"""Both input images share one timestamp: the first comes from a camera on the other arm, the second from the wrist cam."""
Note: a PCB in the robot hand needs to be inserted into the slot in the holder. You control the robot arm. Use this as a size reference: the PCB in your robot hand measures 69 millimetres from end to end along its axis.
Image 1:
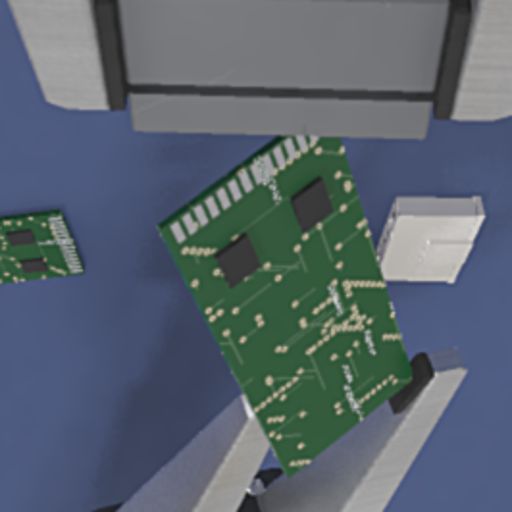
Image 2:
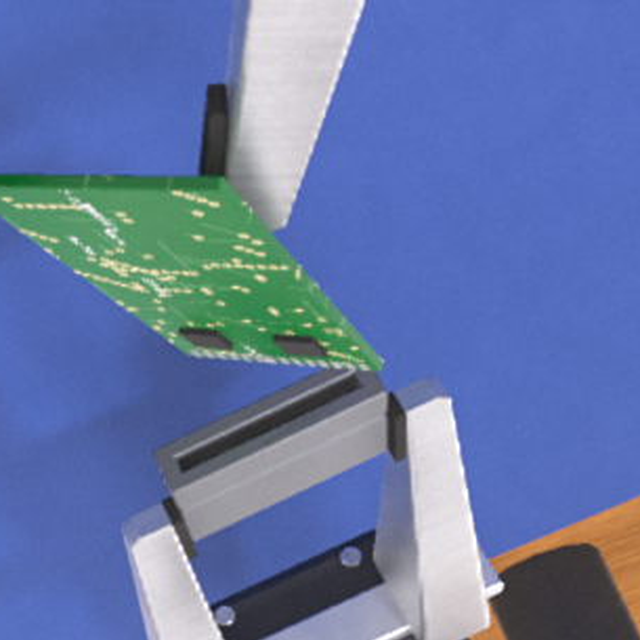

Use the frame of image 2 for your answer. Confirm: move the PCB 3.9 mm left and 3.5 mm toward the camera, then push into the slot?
Not yet. Swing the PCB's rear end 14° right and 9° away from the camera, pivoting on its tip. Roll it 38° counterclockwise, as seen from its rear end. Then make that move, and slide it straight in.

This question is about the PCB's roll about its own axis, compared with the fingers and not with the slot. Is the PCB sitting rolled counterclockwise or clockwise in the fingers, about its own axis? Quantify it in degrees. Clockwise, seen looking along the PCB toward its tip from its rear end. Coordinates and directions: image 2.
12° clockwise

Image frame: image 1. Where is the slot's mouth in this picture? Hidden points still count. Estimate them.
(279, 111)

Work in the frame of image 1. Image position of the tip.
(243, 164)

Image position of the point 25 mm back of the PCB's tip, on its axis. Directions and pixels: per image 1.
(289, 276)

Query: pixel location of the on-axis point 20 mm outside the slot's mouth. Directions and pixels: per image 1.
(277, 209)

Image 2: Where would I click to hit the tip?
(282, 358)

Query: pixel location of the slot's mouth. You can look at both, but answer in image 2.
(267, 421)

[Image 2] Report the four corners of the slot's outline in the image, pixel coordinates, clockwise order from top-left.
(174, 457), (354, 371), (362, 385), (181, 471)

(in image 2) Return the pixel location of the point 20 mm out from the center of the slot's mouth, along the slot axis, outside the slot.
(255, 362)

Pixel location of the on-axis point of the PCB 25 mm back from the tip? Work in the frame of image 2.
(226, 308)

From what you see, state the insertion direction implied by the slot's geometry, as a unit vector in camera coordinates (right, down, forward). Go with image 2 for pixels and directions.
[0.24, 0.35, 0.90]

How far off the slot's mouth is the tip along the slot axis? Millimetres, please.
13.0 mm

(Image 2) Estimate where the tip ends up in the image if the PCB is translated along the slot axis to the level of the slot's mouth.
(289, 397)

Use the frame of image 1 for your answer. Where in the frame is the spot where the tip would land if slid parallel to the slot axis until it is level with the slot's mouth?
(243, 97)

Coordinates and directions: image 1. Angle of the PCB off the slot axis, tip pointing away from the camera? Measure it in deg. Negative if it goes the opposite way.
5

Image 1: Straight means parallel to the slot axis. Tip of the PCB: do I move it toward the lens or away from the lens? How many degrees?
Toward the lens, 5°
